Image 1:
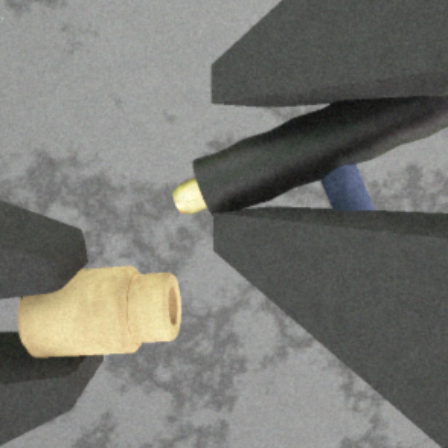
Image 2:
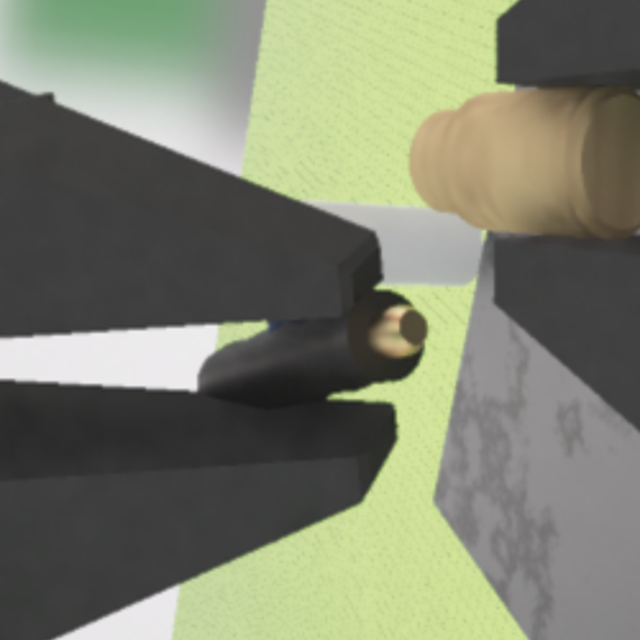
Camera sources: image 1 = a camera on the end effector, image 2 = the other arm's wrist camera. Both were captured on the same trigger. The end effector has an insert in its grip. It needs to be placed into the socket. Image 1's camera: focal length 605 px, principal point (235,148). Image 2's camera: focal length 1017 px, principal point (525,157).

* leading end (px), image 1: (178,201)
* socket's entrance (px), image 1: (173,306)
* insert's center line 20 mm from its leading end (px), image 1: (297,152)
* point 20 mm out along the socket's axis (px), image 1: (296,298)
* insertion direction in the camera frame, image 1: [-0.99, 0.09, 0.14]
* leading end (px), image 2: (413,327)
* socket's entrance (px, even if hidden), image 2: (446,161)
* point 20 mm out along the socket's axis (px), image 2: (335,160)
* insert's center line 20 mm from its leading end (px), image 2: (316,356)
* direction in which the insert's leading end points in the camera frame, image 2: [0.66, -0.29, -0.69]
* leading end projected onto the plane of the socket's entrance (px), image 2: (435,331)
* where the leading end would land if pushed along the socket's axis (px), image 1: (156,203)

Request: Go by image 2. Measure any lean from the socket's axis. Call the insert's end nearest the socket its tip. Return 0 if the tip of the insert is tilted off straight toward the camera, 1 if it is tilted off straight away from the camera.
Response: 0

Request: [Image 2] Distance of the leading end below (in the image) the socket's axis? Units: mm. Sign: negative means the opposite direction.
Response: 17.6

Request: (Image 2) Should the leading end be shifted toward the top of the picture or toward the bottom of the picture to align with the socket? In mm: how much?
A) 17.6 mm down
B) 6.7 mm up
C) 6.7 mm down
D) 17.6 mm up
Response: D

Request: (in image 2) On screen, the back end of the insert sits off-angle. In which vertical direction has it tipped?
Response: Down
